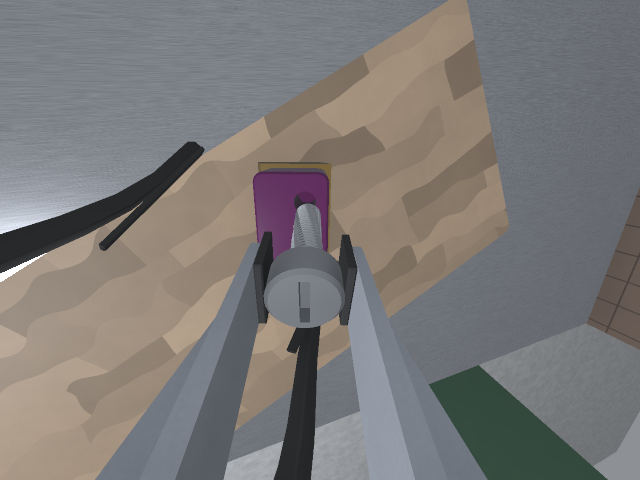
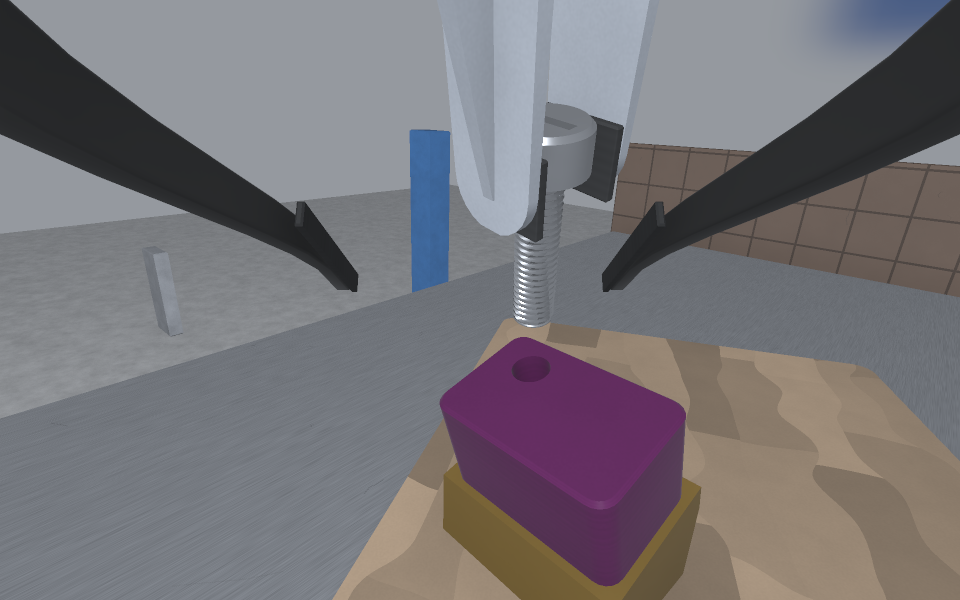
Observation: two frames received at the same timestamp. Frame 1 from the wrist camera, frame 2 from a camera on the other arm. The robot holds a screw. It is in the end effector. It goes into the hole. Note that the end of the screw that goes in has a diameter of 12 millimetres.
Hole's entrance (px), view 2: [530, 368]
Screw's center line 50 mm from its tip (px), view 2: [542, 150]
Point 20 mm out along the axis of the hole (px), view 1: [303, 210]
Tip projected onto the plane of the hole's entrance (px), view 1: [309, 206]
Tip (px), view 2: [532, 315]
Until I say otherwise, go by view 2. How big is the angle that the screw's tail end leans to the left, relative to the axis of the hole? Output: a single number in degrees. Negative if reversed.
-9
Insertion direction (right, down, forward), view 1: [-0.01, -0.33, 0.94]
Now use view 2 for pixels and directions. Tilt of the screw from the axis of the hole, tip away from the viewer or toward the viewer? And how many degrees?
Away, 8°
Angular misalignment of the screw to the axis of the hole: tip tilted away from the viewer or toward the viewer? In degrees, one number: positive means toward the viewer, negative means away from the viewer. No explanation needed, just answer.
-8
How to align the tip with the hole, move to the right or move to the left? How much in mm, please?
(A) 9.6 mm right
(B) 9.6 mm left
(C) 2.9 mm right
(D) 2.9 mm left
D
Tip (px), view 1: [307, 214]
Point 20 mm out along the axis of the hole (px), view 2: [522, 316]
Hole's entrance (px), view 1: [305, 202]
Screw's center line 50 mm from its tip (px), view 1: [305, 286]
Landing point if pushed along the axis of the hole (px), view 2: [540, 366]
